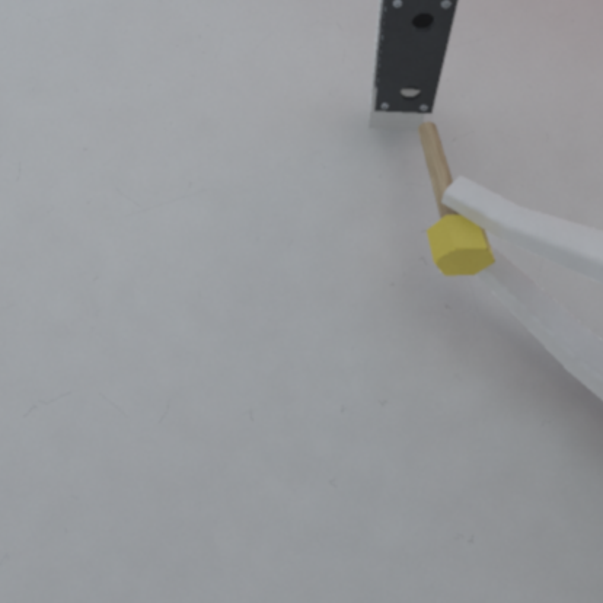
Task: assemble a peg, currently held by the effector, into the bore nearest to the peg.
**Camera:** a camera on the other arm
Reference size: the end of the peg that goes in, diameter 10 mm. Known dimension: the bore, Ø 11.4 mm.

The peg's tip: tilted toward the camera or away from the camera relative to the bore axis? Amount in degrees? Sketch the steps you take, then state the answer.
If it were straight, the peg would be seen about 45° from end-on
It's seen about 45° from end-on
Its back end leans 45 - 45 = 0°
Final answer: 0 degrees
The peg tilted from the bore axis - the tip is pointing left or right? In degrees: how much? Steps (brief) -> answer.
Tip at (427, 128)
50 mm back along its center line: (447, 202)
If it were straight, that would be at (435, 203)
The difference has a component of 12.5 px right
At about 2.24 px/mm, that's 12.5 / 2.24 = 5.6 mm
Its back end leans asin(5.6 / 50) = 6° that way, so its tip points left
Final answer: 6 degrees left
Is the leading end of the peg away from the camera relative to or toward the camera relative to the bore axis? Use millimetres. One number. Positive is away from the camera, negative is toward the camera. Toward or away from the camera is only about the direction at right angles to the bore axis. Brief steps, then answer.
Tip at (427, 128), bore at (410, 93)
Gap along the axis ≈ 24.2 mm
Pushed straight in, it lands at (423, 99)
Its miss has a component of 7.4 px away from the camera
Scale that way ≈ 1.3 px/mm
Offset = 7.4 / 1.3 = 5.7 mm
Final answer: 5.7
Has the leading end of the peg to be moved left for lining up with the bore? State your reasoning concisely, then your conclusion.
Tip at (427, 128), bore at (410, 93)
Gap along the axis ≈ 24.2 mm
Pushed straight in, it lands at (423, 99)
Its miss has a component of 12.6 px right
Scale that way ≈ 1.78 px/mm
Offset = 12.6 / 1.78 = 7.1 mm
Final answer: yes
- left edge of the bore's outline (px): (400, 94)
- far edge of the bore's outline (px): (411, 100)
